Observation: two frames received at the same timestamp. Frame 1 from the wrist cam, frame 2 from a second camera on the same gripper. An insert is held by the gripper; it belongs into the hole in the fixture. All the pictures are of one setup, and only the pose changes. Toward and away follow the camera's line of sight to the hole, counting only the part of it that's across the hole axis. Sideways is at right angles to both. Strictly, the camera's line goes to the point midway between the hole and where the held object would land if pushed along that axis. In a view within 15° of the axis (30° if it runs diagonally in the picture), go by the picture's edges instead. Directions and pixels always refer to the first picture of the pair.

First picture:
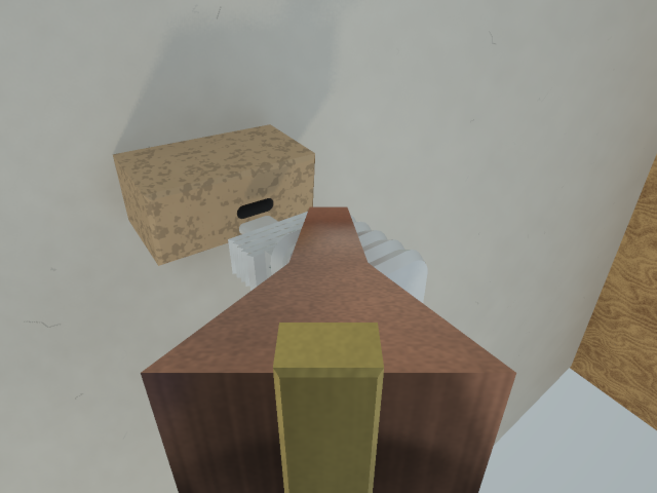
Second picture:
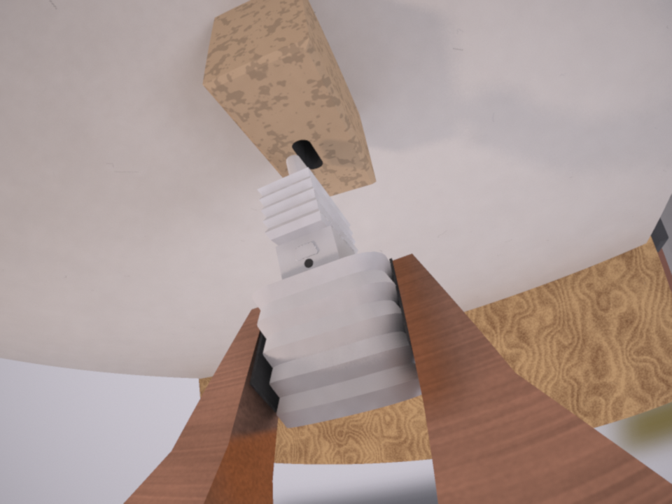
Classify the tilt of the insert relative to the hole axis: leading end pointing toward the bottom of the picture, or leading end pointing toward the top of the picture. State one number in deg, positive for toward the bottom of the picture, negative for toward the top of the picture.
+5
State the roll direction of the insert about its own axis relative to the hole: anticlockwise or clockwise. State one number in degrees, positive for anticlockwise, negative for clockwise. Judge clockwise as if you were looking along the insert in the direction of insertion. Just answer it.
0
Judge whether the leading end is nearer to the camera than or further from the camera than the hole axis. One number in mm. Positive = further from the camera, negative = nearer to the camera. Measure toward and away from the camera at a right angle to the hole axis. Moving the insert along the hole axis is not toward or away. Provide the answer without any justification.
-1
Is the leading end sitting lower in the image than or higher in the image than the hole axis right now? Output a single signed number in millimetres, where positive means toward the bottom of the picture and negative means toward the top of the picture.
+5
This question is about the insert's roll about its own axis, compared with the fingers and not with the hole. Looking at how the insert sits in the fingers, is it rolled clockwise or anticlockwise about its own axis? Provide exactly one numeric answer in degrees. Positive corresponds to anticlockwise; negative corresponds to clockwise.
0

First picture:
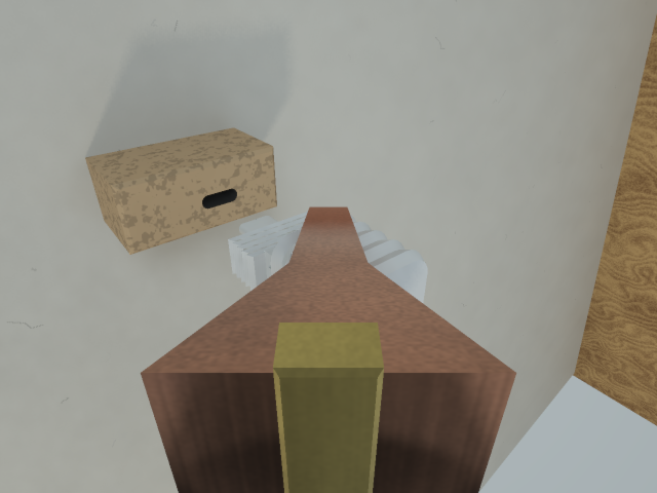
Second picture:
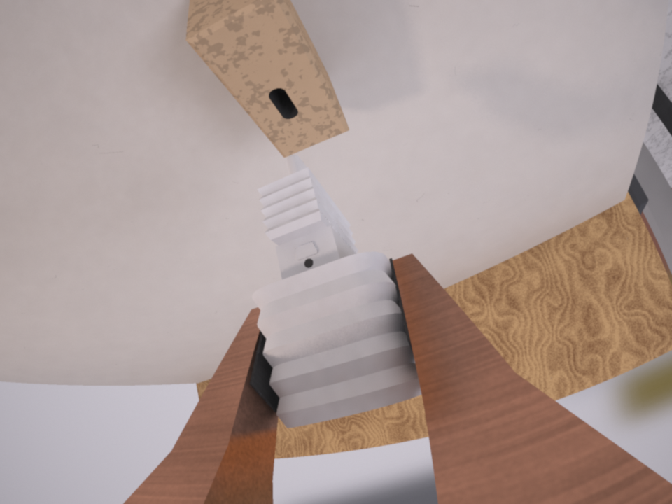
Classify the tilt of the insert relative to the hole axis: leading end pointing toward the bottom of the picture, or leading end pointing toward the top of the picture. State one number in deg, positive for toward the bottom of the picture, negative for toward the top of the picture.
0
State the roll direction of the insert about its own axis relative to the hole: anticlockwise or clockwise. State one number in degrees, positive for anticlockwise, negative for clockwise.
0
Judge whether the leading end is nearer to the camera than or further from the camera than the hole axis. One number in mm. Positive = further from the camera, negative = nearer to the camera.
0
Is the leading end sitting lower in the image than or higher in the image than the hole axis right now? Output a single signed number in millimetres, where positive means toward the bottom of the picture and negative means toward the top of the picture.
0
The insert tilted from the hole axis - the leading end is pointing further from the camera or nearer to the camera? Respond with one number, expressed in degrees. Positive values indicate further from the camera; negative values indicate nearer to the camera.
0
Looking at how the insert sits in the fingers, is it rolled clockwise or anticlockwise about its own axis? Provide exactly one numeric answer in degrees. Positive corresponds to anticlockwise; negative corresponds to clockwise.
0

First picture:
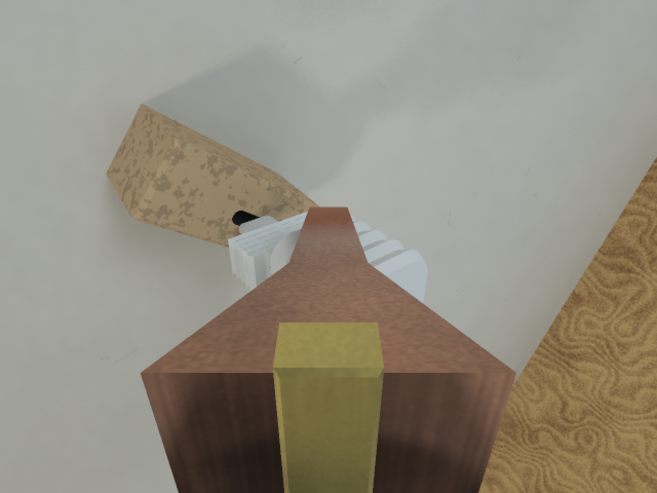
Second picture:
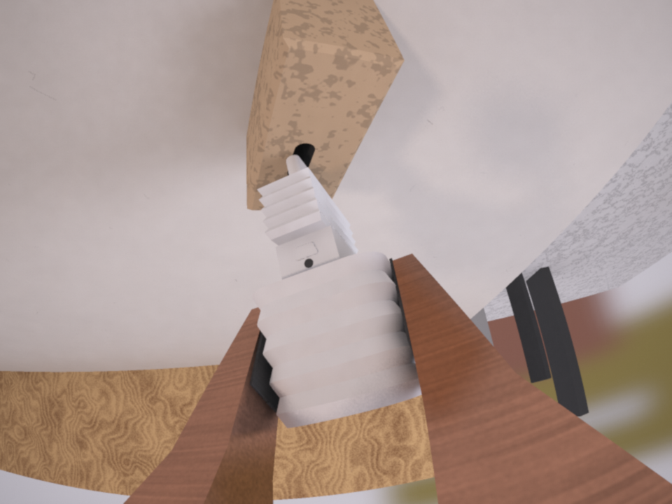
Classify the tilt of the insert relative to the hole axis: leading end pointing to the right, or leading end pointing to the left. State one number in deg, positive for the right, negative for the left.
-6
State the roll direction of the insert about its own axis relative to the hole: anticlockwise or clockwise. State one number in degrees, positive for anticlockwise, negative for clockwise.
+36
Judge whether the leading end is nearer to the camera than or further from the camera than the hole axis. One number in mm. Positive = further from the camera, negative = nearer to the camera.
+2
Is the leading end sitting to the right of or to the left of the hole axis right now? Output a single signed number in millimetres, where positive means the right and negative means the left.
+1
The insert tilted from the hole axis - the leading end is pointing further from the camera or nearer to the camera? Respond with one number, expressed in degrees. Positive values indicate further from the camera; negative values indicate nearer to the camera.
+2
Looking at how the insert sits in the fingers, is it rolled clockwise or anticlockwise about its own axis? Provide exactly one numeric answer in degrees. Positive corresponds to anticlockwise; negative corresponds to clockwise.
0

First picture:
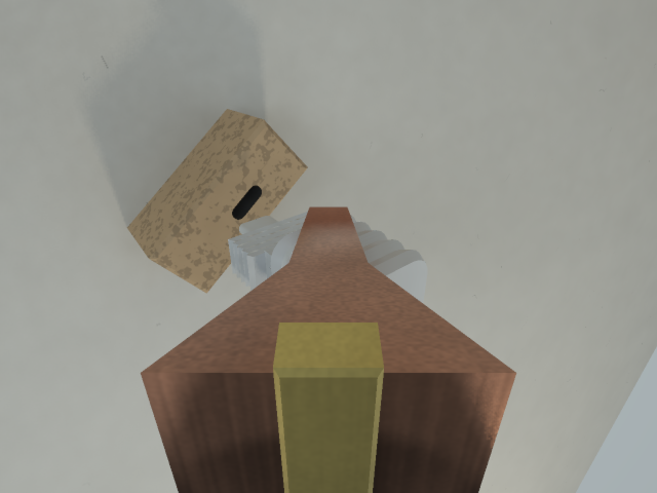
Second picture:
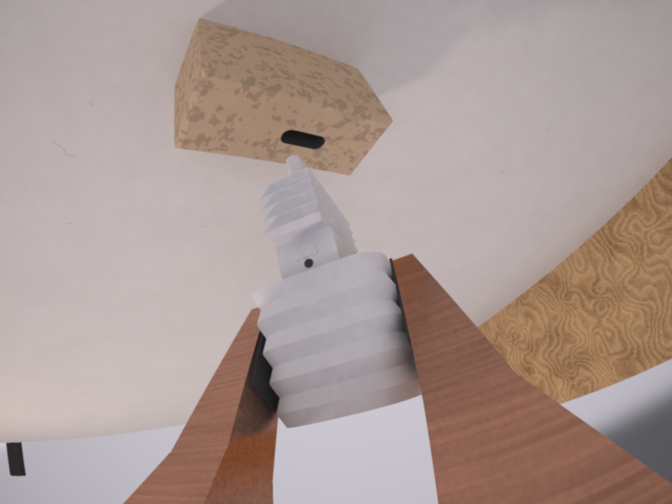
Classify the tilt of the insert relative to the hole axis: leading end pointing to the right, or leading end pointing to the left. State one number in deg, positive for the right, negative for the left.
-4
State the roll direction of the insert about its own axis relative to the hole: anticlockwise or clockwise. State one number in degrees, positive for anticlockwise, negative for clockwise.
-38
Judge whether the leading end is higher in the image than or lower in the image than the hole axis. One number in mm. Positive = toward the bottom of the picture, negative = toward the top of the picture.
+4
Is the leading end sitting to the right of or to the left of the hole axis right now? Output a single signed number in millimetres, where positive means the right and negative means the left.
-4
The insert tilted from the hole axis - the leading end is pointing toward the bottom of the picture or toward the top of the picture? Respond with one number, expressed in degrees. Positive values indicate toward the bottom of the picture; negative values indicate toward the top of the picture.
-5
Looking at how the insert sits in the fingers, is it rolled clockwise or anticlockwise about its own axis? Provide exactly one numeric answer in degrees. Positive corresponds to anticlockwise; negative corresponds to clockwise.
0

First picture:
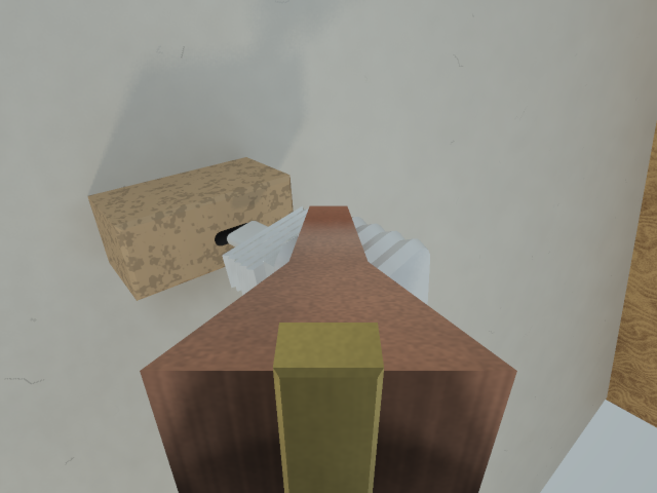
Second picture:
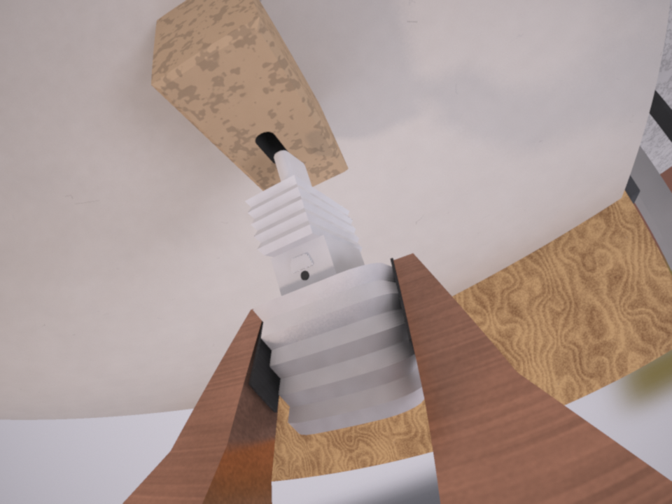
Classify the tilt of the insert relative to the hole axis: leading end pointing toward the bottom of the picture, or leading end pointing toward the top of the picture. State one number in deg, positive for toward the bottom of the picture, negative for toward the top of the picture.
+5
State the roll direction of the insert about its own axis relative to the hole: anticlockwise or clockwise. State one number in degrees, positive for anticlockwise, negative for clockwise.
+7
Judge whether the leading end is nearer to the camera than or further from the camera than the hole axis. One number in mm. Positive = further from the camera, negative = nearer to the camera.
-3
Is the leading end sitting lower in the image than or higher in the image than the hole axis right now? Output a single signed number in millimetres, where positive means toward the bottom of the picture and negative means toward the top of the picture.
-2
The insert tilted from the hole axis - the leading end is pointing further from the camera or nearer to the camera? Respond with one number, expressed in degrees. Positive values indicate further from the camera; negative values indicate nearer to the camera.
-8
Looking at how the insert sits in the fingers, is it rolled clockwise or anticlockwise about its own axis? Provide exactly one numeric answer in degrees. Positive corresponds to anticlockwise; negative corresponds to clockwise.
+7
